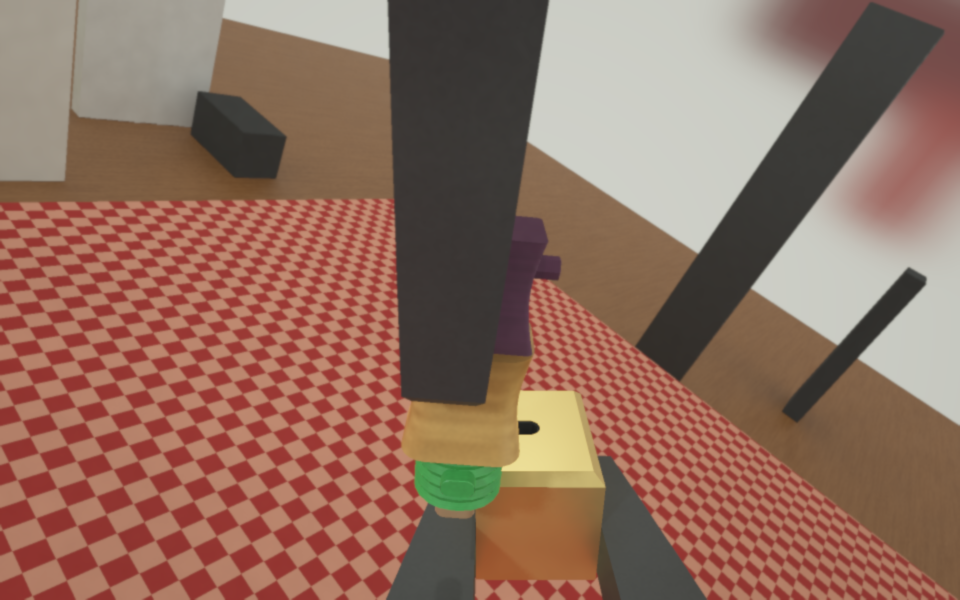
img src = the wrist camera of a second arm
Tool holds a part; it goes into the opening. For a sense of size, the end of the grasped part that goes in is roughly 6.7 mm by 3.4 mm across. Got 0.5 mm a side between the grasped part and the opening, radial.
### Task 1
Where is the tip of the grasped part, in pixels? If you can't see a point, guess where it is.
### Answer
(454, 510)
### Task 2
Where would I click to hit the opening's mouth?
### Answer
(519, 427)
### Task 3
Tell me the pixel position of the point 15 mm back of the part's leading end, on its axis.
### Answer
(461, 439)
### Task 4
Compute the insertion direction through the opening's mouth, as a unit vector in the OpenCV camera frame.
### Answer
[0.00, 0.91, 0.40]
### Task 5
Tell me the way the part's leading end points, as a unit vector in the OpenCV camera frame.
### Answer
[-0.09, 0.90, 0.43]
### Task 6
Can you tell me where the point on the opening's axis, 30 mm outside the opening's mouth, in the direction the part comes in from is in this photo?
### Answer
(523, 294)
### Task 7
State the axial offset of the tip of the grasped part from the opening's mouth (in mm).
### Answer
0 mm
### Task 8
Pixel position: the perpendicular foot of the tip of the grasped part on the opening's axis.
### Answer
(519, 425)
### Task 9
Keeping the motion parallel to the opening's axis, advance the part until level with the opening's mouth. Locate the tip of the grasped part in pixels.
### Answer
(454, 512)
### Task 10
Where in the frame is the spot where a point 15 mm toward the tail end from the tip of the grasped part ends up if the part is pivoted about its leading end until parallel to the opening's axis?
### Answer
(452, 437)
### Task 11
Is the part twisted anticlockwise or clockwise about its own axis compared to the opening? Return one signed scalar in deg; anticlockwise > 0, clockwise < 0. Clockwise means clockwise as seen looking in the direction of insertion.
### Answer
0
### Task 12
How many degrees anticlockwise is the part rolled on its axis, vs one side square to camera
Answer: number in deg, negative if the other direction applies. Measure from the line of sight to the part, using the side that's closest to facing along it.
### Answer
1
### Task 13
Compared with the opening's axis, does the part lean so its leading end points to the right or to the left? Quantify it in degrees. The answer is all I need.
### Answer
left, 5 degrees
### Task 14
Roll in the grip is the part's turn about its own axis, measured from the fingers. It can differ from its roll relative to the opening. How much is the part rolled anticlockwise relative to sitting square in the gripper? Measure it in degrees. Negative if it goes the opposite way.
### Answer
0
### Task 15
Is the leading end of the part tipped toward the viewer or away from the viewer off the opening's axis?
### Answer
away
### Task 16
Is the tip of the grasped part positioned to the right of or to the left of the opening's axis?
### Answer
left
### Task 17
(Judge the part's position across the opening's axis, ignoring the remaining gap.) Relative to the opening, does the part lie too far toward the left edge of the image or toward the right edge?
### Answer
It lies too far toward the left edge.
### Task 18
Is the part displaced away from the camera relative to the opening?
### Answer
No
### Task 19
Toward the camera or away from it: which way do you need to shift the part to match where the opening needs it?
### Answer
Away
